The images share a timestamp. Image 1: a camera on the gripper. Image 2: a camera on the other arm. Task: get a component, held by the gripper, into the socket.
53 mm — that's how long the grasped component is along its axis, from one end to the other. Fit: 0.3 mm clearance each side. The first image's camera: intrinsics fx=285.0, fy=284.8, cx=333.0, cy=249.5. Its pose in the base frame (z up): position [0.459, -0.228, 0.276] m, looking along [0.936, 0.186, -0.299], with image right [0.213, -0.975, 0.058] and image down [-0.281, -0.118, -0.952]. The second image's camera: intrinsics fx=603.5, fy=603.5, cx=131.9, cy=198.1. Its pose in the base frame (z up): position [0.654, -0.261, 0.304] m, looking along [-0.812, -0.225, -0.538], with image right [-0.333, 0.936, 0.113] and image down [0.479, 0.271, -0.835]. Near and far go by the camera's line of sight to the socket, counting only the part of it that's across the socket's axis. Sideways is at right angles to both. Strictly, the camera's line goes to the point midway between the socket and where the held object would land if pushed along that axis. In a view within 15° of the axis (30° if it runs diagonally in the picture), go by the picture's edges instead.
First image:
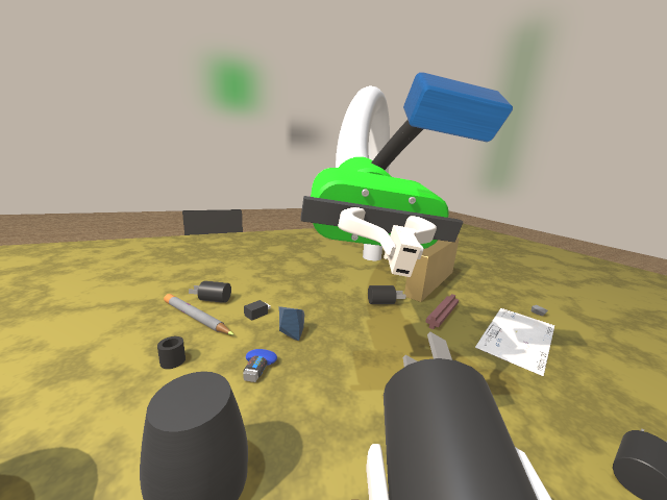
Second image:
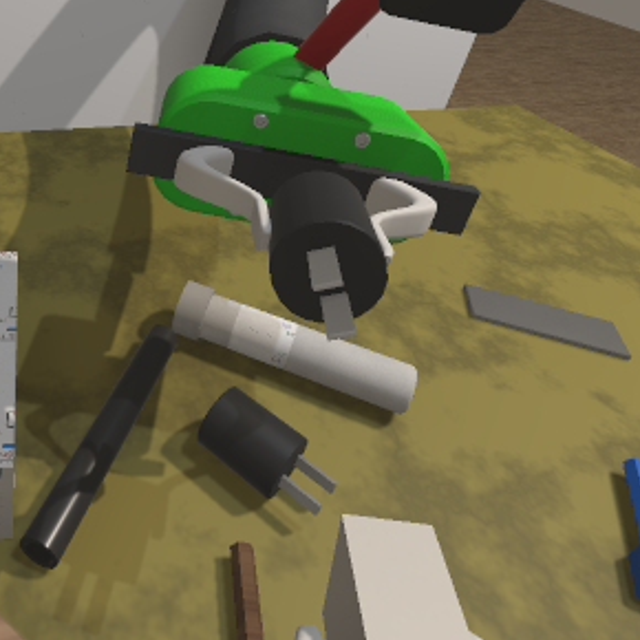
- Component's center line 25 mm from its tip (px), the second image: x=324, y=259
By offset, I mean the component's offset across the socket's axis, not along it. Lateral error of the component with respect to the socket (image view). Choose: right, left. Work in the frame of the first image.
Left
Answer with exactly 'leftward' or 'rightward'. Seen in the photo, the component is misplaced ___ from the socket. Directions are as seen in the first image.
leftward
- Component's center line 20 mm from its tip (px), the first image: x=436, y=403
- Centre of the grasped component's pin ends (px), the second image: x=334, y=312
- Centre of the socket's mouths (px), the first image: x=406, y=261
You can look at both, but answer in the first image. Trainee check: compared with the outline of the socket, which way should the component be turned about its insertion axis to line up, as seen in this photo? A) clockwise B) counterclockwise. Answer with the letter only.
B
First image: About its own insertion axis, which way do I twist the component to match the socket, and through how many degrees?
Counterclockwise, through 21 degrees.
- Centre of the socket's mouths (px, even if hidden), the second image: x=374, y=571
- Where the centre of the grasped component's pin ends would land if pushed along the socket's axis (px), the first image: x=396, y=262
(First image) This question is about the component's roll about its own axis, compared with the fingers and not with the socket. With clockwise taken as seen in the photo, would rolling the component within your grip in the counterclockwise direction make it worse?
No
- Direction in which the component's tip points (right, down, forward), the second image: [-0.20, 0.36, -0.91]
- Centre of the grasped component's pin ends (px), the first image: x=423, y=348
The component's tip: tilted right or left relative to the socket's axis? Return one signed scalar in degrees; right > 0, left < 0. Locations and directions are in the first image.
3
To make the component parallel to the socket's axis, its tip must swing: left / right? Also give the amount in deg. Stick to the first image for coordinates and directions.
3° left
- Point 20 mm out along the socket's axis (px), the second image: x=346, y=447
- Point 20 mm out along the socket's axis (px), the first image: x=414, y=281
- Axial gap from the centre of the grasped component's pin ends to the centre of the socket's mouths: 61 mm
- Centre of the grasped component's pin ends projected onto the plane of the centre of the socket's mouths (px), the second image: x=412, y=586
